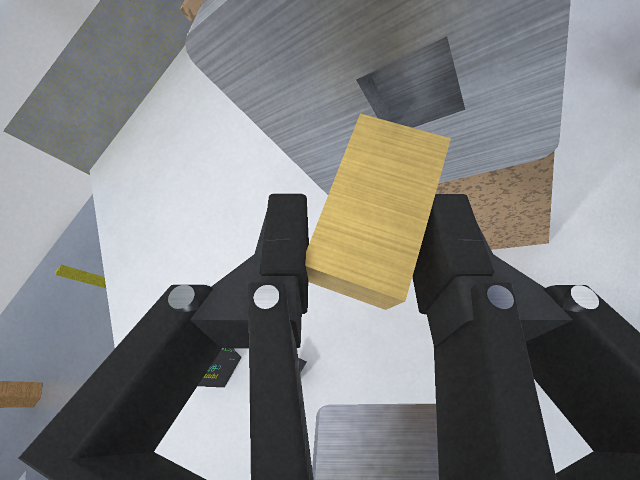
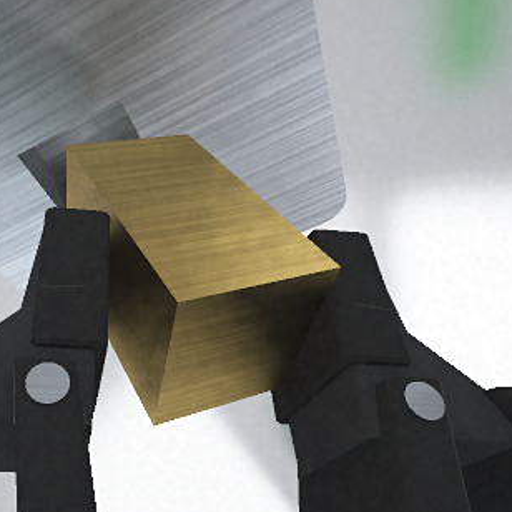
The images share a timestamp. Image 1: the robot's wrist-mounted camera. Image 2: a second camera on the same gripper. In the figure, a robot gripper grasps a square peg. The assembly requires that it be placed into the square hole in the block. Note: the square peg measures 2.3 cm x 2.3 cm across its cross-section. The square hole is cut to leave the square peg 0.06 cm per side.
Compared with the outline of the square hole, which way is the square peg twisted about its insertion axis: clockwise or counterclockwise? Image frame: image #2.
It's twisted clockwise.
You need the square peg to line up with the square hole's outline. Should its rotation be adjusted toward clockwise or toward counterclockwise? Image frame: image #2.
It should be adjusted toward counterclockwise.
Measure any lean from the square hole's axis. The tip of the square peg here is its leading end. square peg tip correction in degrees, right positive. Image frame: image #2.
15
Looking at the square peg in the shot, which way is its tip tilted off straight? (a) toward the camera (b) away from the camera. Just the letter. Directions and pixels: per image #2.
b
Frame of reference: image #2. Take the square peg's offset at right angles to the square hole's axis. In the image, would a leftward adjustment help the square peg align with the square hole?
Yes
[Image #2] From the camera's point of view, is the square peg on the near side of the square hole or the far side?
The near side.
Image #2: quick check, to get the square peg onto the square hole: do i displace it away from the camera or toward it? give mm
away from the camera, 4.6 mm
